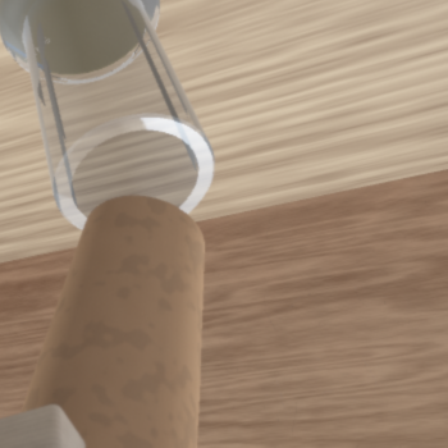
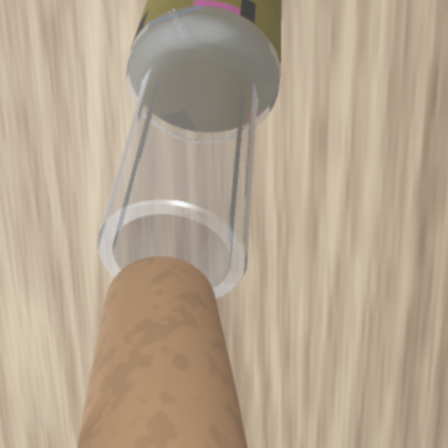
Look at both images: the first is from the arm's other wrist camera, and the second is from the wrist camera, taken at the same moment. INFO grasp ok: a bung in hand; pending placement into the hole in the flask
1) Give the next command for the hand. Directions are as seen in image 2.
Swing the bung's rear end 6° to the left and 21° further from the camera, pivoting on its tip. Shift the bung 0.0015 m further from the camera. Then push it straight in.
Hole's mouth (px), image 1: (135, 181)
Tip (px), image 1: (143, 240)
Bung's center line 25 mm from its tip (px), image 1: (110, 417)
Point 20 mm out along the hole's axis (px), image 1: (173, 294)
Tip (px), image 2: (160, 305)
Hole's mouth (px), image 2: (170, 256)
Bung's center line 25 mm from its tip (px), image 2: (162, 437)
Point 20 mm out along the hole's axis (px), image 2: (151, 371)
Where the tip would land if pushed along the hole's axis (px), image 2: (170, 250)
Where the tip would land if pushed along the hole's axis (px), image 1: (125, 185)

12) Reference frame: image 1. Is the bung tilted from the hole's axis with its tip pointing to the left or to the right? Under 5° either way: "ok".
Right

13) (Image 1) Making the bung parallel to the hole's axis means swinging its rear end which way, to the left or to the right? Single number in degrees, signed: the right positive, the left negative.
20
